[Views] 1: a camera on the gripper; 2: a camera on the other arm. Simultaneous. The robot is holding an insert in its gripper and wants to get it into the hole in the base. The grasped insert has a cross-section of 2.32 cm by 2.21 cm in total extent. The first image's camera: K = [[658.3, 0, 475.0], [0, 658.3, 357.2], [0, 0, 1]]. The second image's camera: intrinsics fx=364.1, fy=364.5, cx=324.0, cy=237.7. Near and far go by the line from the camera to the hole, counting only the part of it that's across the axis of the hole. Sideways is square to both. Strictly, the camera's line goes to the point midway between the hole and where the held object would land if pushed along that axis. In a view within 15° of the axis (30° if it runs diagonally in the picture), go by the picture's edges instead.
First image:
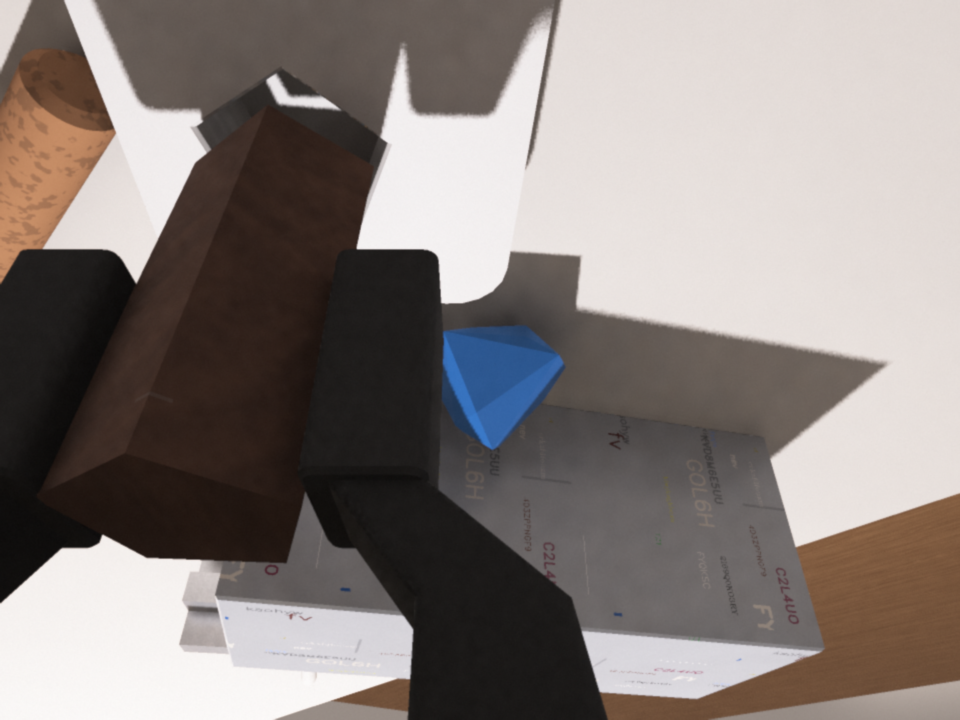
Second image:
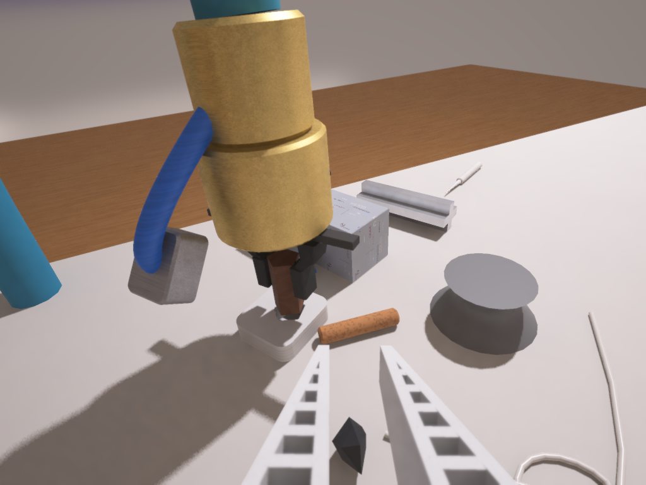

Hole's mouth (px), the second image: (289, 309)
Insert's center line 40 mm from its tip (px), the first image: (204, 452)
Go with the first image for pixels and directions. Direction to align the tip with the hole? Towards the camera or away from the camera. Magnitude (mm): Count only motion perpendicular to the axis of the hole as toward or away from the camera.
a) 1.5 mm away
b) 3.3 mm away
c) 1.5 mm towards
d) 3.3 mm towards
c
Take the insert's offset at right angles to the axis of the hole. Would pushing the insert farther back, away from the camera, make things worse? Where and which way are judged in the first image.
Yes
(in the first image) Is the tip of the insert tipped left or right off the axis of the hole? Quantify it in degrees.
Right, 1°
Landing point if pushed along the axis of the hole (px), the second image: (290, 308)
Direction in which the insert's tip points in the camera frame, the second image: [0.06, 0.83, 0.55]
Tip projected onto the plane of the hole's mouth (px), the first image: (295, 171)
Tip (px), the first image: (290, 188)
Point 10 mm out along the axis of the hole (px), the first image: (281, 211)
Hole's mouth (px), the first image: (296, 162)
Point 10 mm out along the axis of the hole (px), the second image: (287, 300)
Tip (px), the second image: (290, 305)
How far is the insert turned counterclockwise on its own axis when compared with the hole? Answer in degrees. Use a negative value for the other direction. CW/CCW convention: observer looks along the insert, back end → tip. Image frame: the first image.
5
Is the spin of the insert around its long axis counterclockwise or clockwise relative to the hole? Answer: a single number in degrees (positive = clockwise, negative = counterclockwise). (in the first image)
-5
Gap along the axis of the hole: 3.5 mm
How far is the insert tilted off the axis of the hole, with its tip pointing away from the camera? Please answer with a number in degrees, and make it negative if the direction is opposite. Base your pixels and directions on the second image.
1
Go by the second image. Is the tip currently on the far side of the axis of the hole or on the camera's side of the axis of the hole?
Far side
